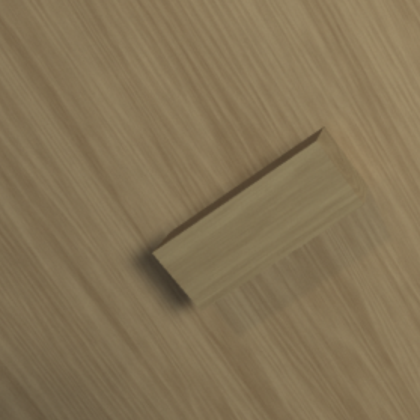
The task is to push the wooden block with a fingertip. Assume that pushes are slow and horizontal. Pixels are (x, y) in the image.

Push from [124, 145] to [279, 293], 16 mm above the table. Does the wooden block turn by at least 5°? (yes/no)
yes
